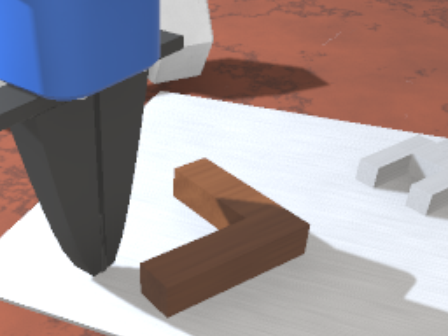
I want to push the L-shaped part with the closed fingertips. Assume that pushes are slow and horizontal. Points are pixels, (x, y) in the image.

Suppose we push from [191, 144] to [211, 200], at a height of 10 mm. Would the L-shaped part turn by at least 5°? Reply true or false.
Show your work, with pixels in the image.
In the image, it goes mostly down.
The center of mass is at [224, 232].
The push's line passes through the center of mass.
Pushing down, through the center of mass, slides it with almost no turn.
Answer: false
